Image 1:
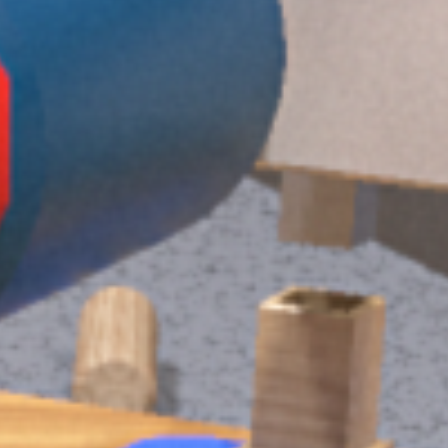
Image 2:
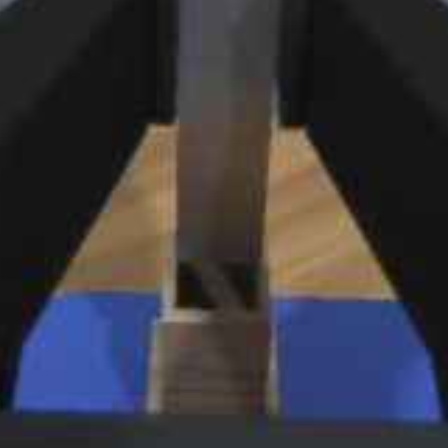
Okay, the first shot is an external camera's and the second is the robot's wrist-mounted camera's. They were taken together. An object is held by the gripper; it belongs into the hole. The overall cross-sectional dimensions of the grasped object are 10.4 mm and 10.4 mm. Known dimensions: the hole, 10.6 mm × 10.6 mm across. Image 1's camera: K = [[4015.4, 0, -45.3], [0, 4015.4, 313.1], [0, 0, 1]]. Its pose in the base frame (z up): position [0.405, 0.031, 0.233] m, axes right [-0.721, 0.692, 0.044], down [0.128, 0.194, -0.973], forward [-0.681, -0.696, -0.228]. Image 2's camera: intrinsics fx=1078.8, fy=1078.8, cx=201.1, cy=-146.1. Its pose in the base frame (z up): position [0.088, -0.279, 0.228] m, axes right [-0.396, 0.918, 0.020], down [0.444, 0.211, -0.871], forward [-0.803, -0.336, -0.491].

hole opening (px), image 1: (322, 300)
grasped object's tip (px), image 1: (326, 239)
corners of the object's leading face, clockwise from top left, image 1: (277, 240), (302, 227), (375, 237), (351, 250)
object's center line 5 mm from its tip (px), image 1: (329, 202)
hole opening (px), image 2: (217, 274)
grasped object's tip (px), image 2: (218, 228)
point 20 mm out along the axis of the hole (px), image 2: (221, 160)
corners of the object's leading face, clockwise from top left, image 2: (178, 195), (259, 197), (261, 264), (175, 261)
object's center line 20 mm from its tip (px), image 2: (224, 105)
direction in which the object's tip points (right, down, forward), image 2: [-0.02, 0.87, 0.49]
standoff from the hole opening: 8 mm
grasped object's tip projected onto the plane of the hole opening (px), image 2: (216, 274)
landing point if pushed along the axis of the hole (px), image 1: (322, 300)
